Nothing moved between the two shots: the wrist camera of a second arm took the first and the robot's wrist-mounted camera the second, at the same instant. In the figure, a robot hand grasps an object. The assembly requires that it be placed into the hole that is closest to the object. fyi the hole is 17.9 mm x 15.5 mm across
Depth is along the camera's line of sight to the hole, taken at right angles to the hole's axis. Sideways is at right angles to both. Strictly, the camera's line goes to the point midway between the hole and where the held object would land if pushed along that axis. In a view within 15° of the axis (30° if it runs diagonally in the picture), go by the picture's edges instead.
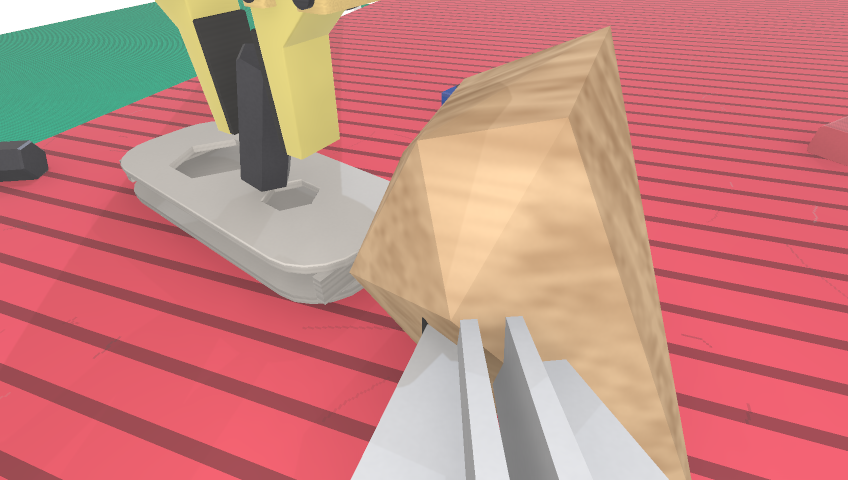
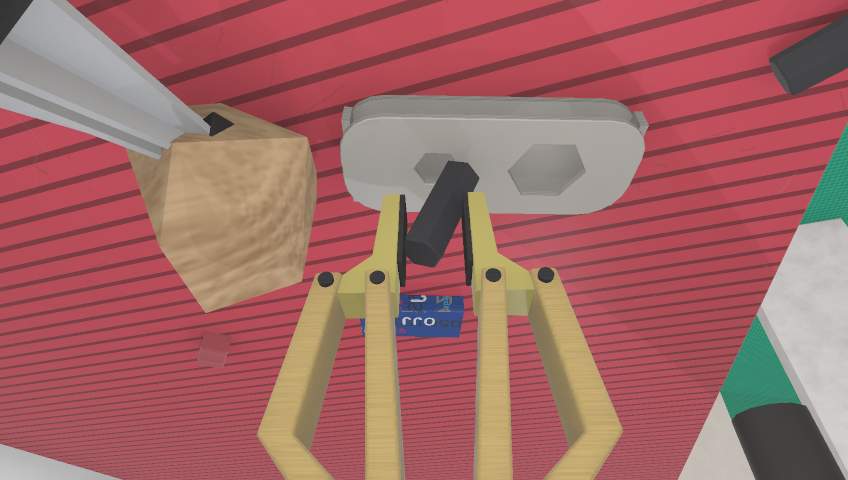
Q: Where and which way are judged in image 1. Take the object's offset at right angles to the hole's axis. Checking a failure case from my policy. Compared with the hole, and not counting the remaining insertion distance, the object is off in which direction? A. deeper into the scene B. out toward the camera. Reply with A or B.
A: A

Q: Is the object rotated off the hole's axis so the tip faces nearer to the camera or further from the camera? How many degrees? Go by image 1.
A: further, 18 degrees

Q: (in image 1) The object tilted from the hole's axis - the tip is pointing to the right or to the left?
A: left

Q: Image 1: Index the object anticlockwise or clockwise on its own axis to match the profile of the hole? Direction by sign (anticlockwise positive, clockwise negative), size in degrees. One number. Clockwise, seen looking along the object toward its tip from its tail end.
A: -12
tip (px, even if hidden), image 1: (266, 175)
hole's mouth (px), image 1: (291, 193)
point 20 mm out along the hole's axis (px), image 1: (276, 134)
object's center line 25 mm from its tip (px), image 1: (267, 110)
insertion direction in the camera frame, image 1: [0.01, 0.78, 0.62]
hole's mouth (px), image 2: (436, 169)
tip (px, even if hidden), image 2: (460, 174)
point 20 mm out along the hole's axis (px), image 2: (437, 207)
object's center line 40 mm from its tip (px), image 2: (420, 252)
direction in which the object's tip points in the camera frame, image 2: [0.38, -0.72, 0.58]
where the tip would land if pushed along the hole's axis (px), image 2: (460, 167)
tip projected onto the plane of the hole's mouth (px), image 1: (269, 187)
